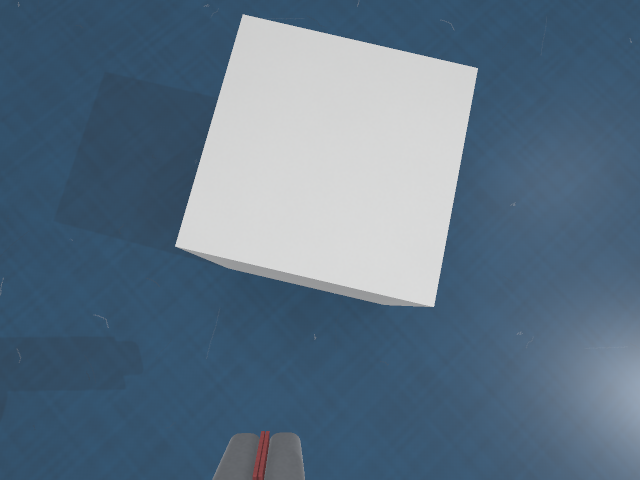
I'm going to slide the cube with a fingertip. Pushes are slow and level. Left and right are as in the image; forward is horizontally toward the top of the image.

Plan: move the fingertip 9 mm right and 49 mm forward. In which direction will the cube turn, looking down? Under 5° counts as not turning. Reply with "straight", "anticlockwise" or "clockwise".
straight
